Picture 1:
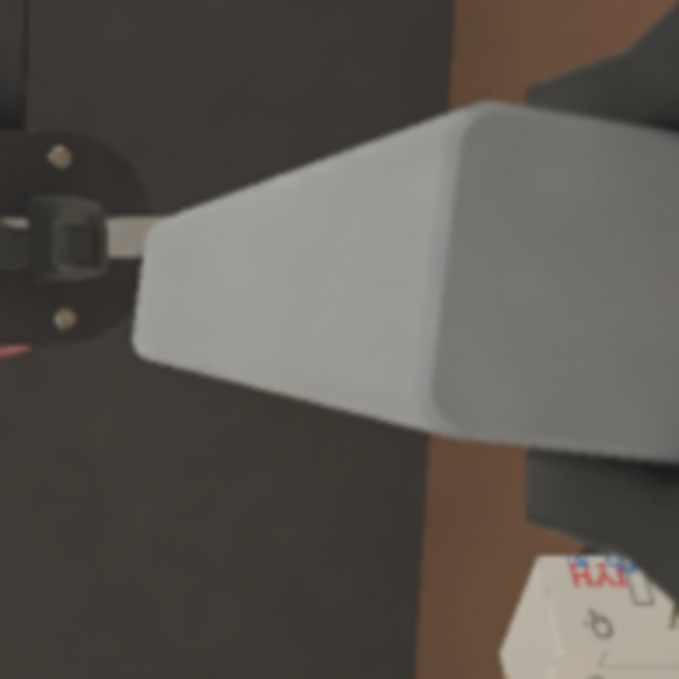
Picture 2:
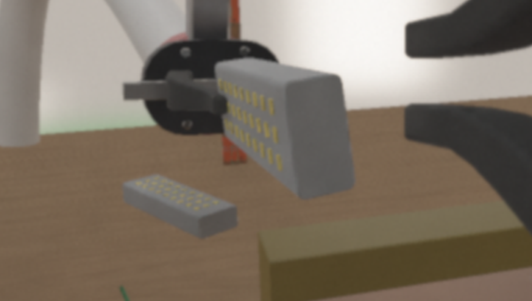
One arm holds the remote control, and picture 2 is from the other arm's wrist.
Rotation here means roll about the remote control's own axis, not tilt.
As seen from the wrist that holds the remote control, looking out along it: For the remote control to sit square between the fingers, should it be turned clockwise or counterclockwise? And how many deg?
Counterclockwise, 7°
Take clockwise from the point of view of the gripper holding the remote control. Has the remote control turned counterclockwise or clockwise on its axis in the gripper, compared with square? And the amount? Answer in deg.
Clockwise, 7°
